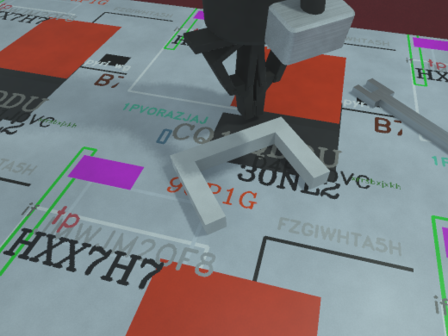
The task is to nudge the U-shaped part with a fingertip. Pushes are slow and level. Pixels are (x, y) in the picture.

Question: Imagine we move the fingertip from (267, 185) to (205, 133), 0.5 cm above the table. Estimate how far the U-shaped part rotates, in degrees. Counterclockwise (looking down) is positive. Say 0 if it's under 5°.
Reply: 0
